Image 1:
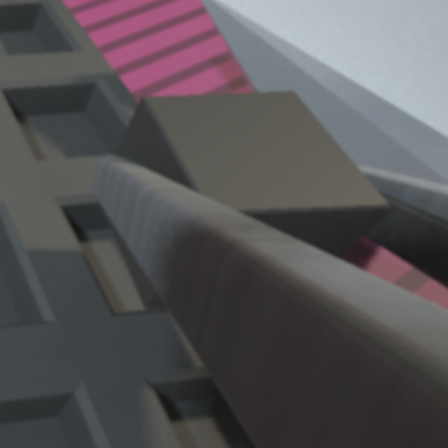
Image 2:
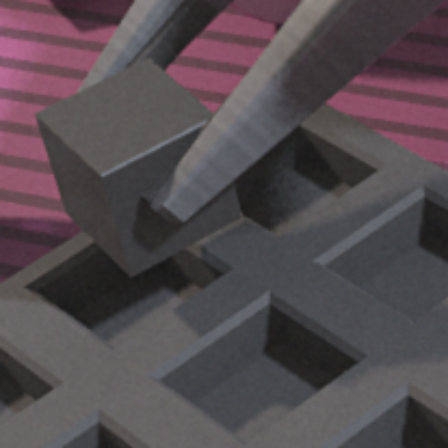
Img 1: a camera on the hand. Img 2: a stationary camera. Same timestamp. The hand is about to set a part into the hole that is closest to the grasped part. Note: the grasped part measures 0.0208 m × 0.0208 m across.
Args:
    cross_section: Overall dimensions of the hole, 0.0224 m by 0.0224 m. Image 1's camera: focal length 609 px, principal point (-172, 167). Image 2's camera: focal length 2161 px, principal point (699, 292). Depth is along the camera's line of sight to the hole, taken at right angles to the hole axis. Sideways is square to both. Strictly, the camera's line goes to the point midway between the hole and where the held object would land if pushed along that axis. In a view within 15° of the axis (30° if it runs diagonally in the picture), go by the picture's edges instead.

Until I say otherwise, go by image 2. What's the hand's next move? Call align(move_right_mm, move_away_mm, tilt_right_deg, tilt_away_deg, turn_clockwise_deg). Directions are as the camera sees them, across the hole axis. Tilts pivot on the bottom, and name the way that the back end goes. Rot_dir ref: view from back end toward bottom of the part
align(-7.0, -1.6, -2, 3, -6)
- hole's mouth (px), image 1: (149, 245)
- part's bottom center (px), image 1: (187, 246)
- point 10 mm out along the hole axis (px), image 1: (175, 207)
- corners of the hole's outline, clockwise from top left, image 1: (61, 201), (176, 191), (249, 295), (117, 309)
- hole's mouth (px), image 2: (128, 277)
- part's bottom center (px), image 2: (154, 216)
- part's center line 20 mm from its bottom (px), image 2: (128, 122)
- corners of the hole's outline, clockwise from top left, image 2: (33, 286), (142, 216), (223, 269), (113, 343)
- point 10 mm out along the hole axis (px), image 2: (112, 231)
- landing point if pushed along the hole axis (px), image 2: (168, 259)
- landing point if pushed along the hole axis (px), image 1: (161, 280)
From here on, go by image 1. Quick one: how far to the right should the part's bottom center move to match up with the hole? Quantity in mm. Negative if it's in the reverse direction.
-4.5
